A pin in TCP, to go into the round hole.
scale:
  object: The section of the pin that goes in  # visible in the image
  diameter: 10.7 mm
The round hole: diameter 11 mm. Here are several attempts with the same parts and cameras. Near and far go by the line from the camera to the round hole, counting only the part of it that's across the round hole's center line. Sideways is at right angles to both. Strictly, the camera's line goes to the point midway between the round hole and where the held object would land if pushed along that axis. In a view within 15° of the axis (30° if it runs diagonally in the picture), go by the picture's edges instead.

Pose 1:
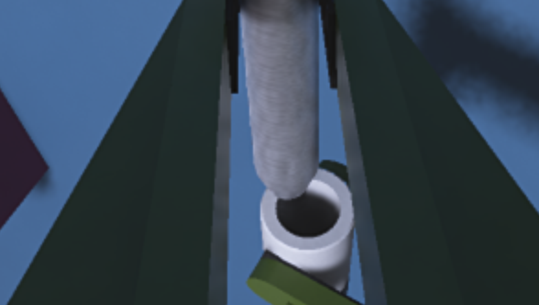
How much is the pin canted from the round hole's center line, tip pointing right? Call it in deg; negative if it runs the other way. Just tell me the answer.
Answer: 0
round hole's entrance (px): (308, 208)
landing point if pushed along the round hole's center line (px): (287, 185)

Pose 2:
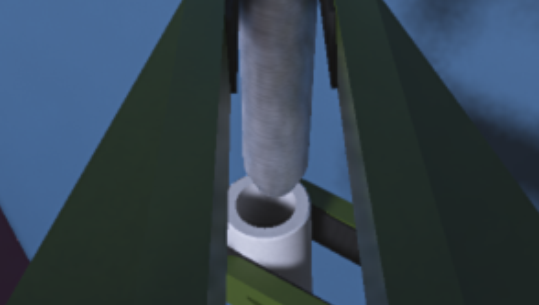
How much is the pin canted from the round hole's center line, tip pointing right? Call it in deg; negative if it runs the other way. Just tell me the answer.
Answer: -2
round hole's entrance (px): (265, 204)
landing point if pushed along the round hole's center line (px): (278, 223)

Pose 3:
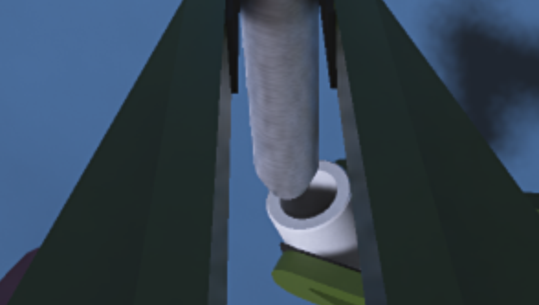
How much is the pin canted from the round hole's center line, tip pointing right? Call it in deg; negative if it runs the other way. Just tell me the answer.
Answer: -13
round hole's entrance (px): (308, 194)
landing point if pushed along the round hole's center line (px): (309, 220)
